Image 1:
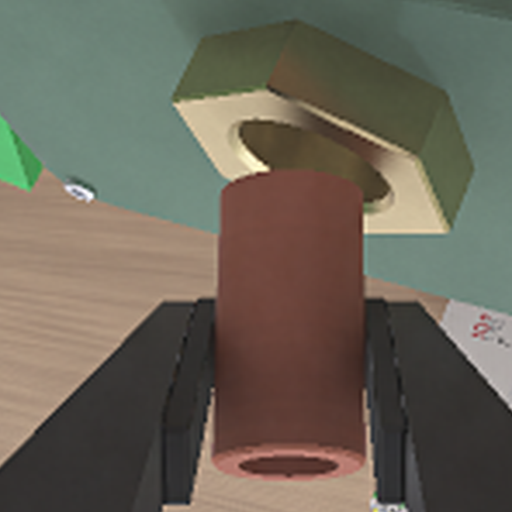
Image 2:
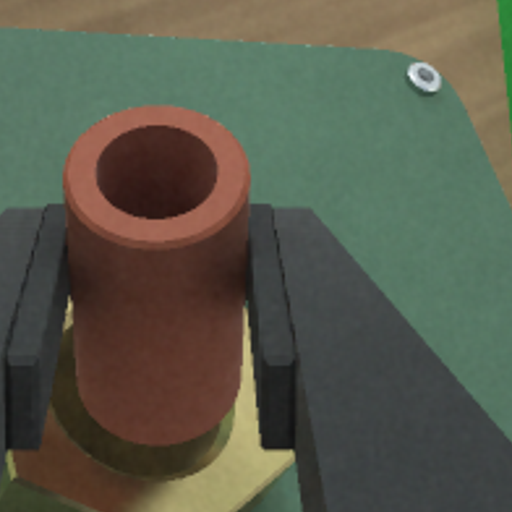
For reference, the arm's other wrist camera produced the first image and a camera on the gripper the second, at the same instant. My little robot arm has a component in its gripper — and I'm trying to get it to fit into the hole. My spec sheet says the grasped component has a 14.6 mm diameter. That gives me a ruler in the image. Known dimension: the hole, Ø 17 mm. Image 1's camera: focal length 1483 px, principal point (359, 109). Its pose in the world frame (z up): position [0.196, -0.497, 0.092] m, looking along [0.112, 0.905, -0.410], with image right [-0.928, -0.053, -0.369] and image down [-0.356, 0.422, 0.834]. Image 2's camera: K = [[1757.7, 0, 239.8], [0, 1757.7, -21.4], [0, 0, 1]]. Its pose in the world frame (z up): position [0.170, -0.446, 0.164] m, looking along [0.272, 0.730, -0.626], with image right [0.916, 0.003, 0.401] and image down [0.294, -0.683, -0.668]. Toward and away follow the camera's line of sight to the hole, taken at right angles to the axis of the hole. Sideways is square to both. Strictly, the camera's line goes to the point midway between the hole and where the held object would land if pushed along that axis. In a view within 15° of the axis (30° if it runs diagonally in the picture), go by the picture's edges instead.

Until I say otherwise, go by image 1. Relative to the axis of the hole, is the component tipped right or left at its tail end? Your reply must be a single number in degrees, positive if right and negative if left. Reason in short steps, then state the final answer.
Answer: Tip at (291, 197)
20 mm back along its center line: (289, 388)
If it were straight, that would be at (211, 373)
The difference has a component of 77.4 px right
At about 10.36 px/mm, that's 77.4 / 10.36 = 7.5 mm
Its tail end leans asin(7.5 / 20) = 22° that way, so its tip points left
Answer: +22

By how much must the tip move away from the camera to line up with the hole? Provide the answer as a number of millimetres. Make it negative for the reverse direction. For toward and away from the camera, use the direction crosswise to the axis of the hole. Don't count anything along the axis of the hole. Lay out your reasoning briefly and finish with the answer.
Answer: Image 1: tip at (291, 197), hole at (310, 168)
Image 2: tip at (159, 372), hole at (139, 386)
Let g be the gap along the axis, d the offset away from image 1's camera, and s the offset to the right in image 1
s ≈ -0.5 mm
In image 1 it looks 3.5 mm out along the axis: 0.93 g + 0.36 d = 3.5
In image 2 it looks 1.9 mm out along the axis: 0.62 g + 0.74 d - 0.25 s = 1.9
Solving: g = 4.2 mm, d = -1.1 mm
Answer: +1.1
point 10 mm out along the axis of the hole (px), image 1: (272, 252)
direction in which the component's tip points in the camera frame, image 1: [-0.01, -0.90, 0.43]
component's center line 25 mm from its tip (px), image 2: (157, 191)
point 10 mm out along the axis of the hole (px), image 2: (181, 325)
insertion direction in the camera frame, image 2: [-0.40, 0.67, 0.63]
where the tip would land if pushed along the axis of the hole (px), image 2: (142, 396)
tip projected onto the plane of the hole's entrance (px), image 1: (307, 163)
